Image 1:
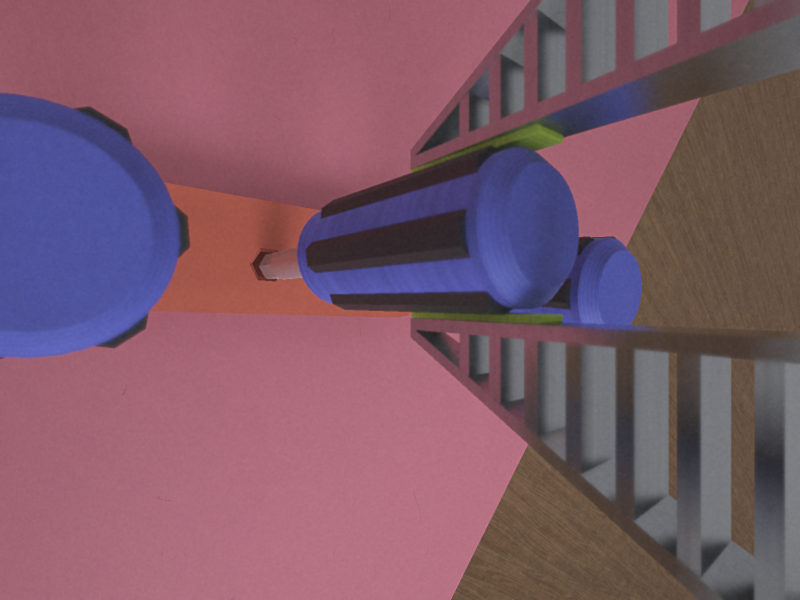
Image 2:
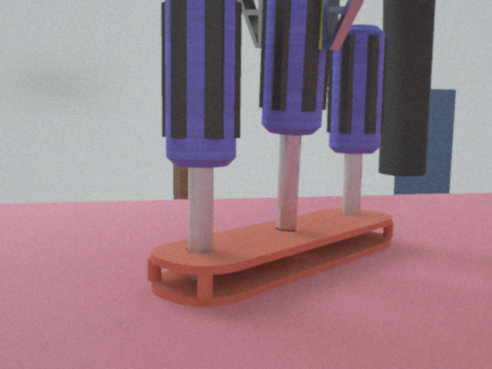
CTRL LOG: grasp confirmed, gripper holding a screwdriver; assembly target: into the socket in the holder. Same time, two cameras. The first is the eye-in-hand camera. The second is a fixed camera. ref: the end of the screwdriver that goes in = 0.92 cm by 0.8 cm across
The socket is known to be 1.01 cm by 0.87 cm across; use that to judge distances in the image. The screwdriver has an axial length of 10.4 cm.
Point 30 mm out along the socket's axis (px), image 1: (302, 266)
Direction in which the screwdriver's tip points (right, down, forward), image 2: [-0.03, 0.97, 0.23]
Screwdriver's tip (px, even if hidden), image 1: (271, 266)
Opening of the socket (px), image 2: (288, 228)
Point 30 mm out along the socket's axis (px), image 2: (290, 161)
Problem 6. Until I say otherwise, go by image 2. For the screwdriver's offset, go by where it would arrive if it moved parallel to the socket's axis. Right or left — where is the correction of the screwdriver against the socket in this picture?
Right
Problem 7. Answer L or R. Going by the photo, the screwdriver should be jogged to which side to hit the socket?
R
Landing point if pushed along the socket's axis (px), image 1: (270, 266)
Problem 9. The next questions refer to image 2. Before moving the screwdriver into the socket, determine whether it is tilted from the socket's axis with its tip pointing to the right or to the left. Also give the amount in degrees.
2 deg left
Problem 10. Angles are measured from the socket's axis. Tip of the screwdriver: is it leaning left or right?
Left.
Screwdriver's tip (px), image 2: (286, 227)
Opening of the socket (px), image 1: (267, 264)
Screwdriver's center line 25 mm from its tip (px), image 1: (305, 261)
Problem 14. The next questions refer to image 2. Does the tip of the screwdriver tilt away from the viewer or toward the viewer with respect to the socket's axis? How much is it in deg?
6 deg away
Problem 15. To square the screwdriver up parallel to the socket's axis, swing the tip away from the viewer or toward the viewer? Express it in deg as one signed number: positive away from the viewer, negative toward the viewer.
-6
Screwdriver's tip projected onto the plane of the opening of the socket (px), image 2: (285, 229)
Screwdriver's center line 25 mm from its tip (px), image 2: (288, 172)
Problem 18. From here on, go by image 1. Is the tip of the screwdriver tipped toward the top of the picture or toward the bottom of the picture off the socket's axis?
Down
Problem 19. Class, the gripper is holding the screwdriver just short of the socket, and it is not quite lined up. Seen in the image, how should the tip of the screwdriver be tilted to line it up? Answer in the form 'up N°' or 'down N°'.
up 5°
